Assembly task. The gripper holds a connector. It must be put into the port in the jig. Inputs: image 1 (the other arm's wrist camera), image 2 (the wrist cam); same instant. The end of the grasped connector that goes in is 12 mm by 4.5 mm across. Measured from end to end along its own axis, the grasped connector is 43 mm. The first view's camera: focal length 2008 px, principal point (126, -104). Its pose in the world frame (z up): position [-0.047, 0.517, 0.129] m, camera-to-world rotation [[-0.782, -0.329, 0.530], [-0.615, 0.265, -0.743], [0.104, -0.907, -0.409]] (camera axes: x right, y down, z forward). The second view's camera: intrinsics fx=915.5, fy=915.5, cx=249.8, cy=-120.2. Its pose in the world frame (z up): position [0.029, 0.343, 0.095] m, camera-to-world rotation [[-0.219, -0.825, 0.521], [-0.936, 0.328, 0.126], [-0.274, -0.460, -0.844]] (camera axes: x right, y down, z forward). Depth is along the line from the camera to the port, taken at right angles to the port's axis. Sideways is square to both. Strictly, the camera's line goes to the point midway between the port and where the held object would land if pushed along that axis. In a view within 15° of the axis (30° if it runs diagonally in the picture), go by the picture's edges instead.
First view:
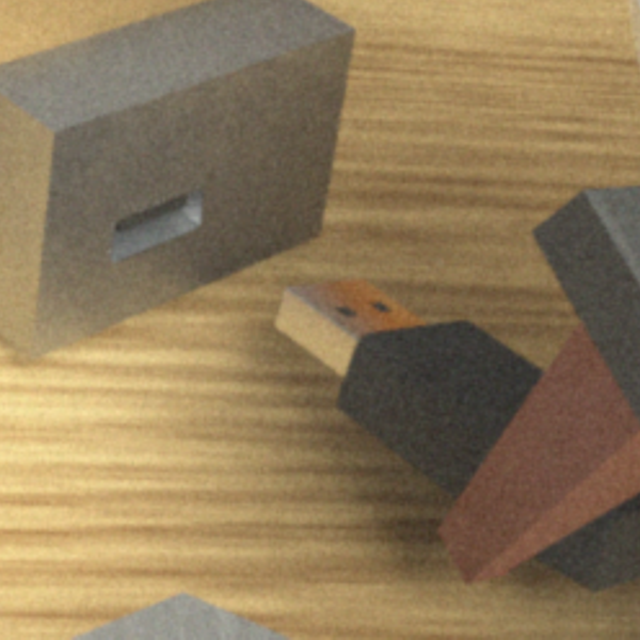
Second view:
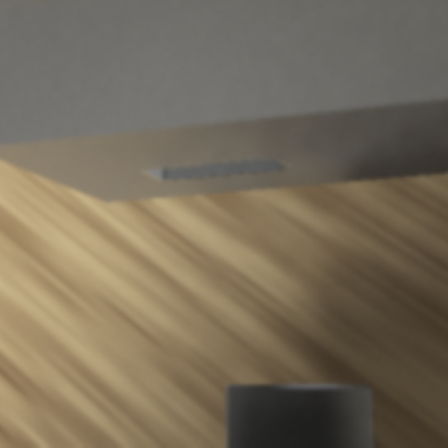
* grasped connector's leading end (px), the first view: (318, 301)
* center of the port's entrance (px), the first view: (158, 224)
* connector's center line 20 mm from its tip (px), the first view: (462, 404)
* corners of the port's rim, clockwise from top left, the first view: (115, 222), (204, 187), (198, 227), (110, 263)
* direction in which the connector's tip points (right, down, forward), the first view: [-0.62, -0.35, 0.70]
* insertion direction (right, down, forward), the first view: [-0.64, -0.37, 0.67]
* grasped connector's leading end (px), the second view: (297, 385)
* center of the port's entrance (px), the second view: (216, 169)
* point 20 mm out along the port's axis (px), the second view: (218, 417)
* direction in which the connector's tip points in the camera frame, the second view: [0.01, -0.86, 0.50]
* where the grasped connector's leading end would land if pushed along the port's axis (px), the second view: (287, 166)
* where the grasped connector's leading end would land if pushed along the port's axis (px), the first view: (201, 217)

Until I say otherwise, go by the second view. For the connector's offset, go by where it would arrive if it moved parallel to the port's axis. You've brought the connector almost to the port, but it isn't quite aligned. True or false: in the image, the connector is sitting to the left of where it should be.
False

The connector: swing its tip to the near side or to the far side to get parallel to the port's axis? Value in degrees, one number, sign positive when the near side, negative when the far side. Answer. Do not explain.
1

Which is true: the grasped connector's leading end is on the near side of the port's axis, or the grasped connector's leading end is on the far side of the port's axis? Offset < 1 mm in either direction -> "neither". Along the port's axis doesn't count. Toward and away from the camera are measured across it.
neither

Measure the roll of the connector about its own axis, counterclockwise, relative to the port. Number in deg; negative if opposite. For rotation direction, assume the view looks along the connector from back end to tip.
-15

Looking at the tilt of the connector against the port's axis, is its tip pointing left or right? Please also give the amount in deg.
2° right

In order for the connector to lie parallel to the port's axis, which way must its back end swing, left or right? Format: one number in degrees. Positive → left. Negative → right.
-2
